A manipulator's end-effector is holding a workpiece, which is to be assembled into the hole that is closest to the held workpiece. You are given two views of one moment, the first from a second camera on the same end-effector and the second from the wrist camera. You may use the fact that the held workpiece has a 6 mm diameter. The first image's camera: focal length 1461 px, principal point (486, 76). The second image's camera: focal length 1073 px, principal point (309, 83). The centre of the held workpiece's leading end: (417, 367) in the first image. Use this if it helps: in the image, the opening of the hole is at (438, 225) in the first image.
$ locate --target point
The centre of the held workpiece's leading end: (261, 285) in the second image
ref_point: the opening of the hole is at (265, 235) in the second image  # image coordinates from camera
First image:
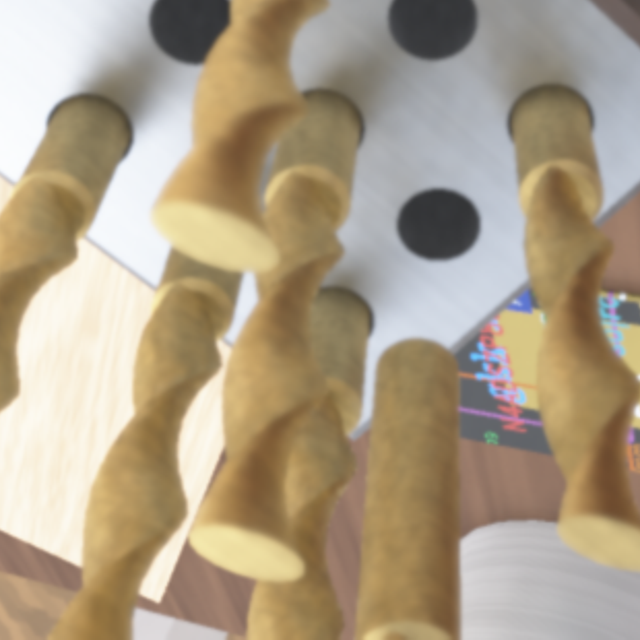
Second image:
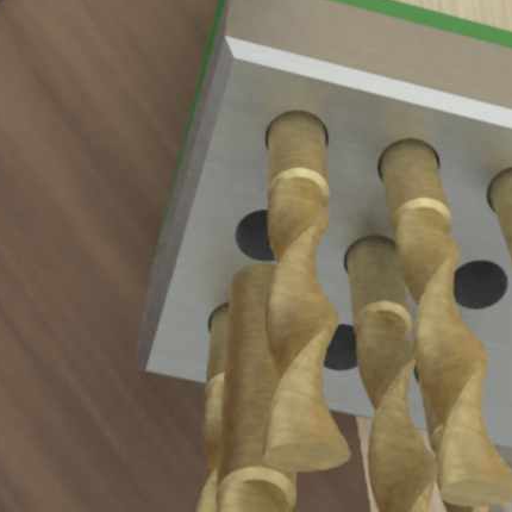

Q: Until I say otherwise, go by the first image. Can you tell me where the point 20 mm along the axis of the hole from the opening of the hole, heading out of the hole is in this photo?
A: (437, 374)
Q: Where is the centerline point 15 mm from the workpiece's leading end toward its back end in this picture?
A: (412, 510)
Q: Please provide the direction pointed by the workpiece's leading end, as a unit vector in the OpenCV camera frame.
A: [-0.02, -0.42, 0.91]
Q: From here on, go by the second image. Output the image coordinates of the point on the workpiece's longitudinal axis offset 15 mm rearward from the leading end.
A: (258, 388)
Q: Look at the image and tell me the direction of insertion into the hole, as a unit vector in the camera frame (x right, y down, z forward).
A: [-0.03, -0.42, 0.91]
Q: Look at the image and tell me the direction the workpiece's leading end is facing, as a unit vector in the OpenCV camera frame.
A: [-0.03, -0.41, 0.91]
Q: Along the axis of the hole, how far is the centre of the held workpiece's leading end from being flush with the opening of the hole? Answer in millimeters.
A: 15 mm
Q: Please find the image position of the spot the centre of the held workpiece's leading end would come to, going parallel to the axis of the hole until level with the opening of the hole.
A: (263, 207)
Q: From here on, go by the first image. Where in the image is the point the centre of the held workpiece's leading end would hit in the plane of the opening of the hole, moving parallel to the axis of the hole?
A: (420, 260)
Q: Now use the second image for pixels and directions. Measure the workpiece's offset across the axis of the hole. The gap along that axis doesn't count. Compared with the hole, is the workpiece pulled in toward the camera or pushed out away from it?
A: Pulled in
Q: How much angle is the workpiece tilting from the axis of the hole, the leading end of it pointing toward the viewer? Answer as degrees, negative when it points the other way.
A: 0
